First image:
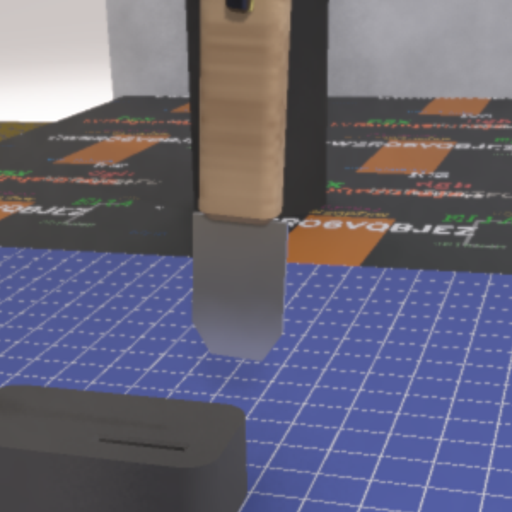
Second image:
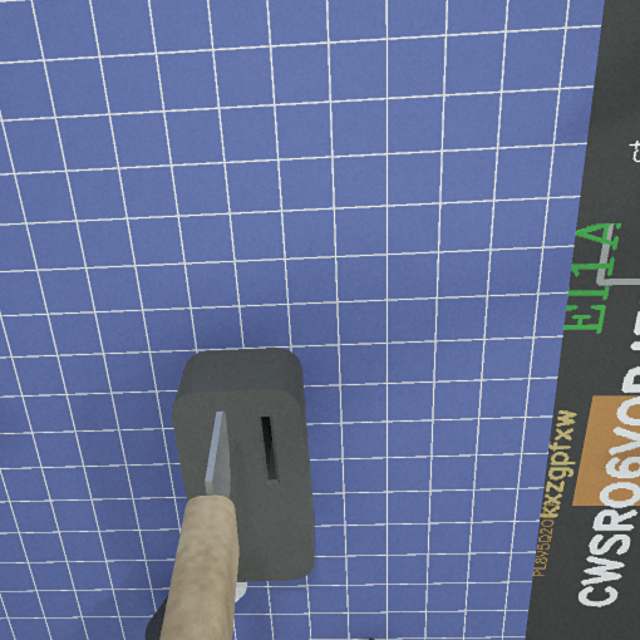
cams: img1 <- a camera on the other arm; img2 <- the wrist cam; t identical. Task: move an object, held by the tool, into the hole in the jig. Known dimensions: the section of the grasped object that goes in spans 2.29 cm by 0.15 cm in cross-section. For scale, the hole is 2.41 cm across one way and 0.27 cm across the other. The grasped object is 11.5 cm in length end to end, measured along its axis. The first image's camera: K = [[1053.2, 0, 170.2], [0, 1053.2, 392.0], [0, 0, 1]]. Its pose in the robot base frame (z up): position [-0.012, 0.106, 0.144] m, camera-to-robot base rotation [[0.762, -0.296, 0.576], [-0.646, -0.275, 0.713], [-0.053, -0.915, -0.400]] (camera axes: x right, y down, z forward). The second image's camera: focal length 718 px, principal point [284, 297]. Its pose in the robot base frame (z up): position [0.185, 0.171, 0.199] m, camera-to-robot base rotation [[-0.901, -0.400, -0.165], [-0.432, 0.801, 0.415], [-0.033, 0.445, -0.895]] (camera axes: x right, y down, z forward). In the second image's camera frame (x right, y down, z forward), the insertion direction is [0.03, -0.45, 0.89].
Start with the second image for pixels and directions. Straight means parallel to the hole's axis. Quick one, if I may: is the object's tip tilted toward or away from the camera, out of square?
Away
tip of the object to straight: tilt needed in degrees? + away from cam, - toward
-4°
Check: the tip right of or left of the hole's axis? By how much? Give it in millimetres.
left, 12.6 mm
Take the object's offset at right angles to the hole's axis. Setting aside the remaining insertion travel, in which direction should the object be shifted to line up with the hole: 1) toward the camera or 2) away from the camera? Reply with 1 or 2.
2
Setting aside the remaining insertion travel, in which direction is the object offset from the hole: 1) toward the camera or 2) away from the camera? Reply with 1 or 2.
1
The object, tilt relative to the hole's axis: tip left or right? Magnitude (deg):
left, 1°
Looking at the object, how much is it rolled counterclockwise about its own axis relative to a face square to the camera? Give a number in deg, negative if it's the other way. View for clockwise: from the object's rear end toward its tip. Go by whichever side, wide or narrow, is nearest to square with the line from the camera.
11
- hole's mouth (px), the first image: [139, 442]
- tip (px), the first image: [236, 356]
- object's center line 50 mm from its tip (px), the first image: [241, 157]
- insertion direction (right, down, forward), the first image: [0.05, 0.91, 0.40]
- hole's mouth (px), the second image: [268, 450]
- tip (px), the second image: [226, 432]
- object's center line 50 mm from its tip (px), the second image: [206, 573]
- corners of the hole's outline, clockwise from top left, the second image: [260, 418], [269, 418], [276, 481], [268, 481]
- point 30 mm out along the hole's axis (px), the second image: [262, 522]
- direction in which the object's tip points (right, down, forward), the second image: [0.00, -0.38, 0.92]
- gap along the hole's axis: 22.6 mm
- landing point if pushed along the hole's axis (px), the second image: [234, 385]
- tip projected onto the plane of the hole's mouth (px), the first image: [239, 438]
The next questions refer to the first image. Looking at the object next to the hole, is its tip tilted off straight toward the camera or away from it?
Its tip is tilted off away from the camera.
